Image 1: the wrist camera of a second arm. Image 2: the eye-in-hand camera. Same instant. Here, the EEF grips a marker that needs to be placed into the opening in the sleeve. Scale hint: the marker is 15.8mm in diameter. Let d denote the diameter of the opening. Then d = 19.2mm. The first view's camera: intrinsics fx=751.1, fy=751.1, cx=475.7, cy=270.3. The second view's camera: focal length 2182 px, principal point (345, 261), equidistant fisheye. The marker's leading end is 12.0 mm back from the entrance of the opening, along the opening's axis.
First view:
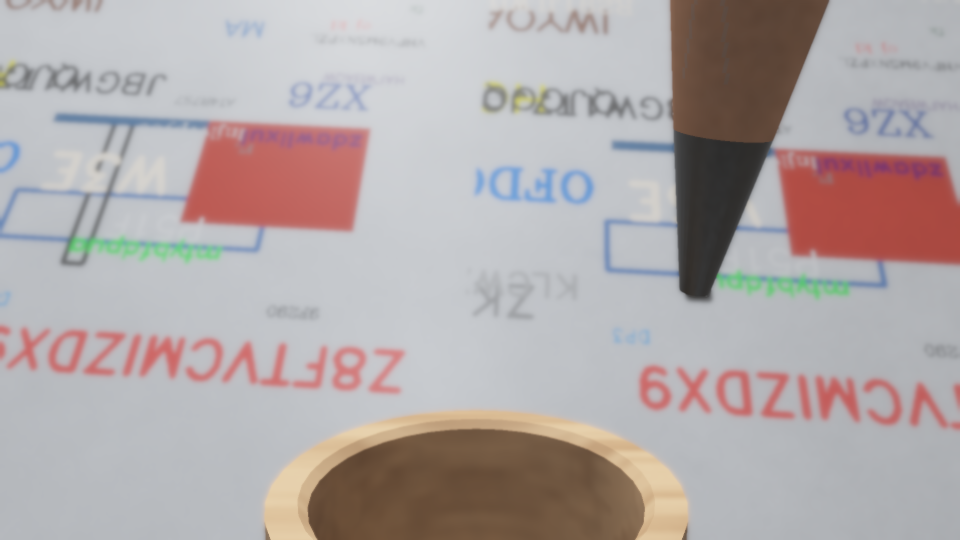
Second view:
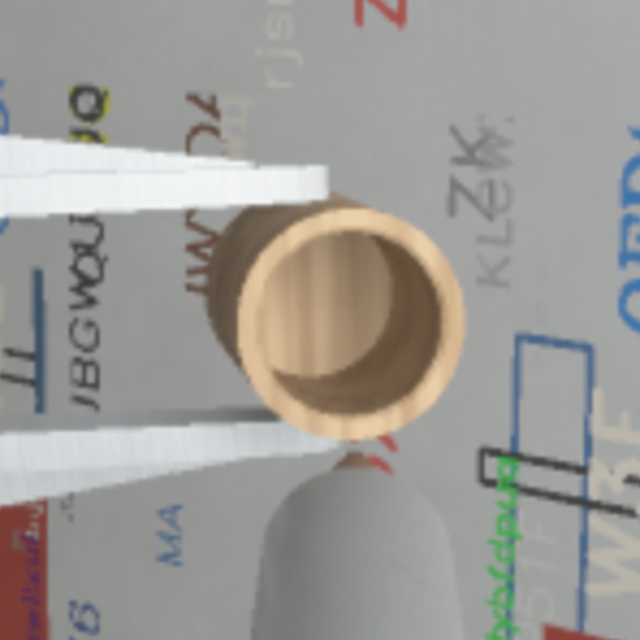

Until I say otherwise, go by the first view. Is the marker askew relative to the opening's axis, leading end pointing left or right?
left
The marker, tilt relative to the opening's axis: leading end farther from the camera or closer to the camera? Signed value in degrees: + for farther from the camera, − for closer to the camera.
9
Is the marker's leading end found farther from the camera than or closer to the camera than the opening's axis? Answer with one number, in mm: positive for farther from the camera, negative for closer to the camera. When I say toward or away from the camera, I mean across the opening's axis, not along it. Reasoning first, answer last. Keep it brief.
Leading end at (694, 291), opening at (476, 485)
Gap along the axis ≈ 12.0 mm
Pushed straight in, it lands at (682, 503)
Its miss has a component of 4.5 px closer to the camera
Scale that way ≈ 8.39 px/mm
Offset = 4.5 / 8.39 = 0.5 mm
Final answer: -0.5
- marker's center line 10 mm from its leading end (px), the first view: (729, 96)
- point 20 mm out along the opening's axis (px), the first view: (476, 135)
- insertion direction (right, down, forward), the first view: [0.00, 0.98, 0.19]
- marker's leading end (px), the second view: (354, 457)
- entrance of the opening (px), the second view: (351, 325)
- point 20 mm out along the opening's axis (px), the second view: (386, 351)
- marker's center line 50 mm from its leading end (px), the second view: (357, 626)
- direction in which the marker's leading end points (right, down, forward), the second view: [0.00, -0.17, 0.99]
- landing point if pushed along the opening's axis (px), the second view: (335, 436)
